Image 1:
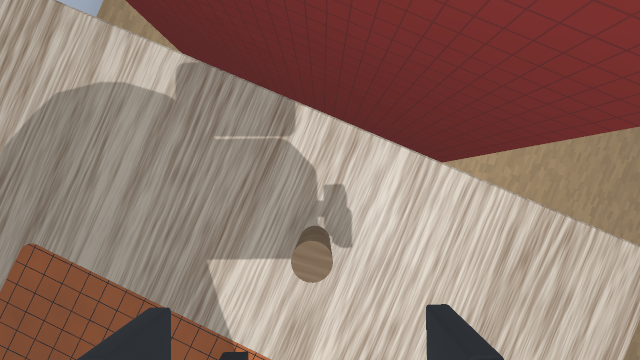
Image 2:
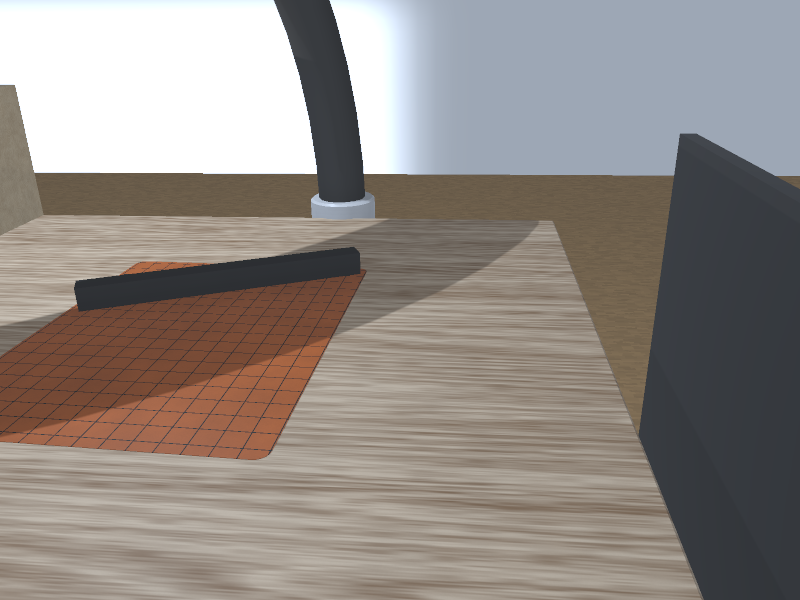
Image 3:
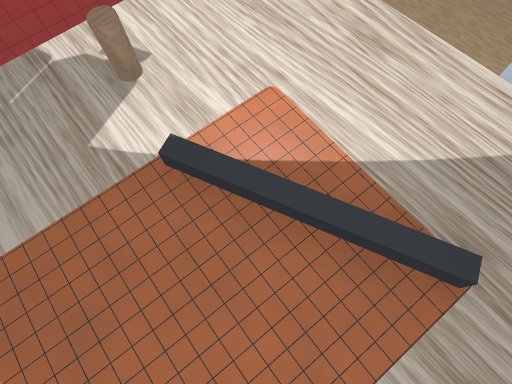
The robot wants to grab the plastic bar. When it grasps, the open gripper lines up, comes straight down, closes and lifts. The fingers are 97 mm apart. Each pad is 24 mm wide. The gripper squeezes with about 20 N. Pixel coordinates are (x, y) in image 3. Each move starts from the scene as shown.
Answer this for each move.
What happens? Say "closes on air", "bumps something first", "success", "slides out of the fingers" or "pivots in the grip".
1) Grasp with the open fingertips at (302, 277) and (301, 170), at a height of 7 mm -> success
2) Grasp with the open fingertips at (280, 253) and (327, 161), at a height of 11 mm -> success
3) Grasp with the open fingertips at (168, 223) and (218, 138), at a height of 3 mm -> success
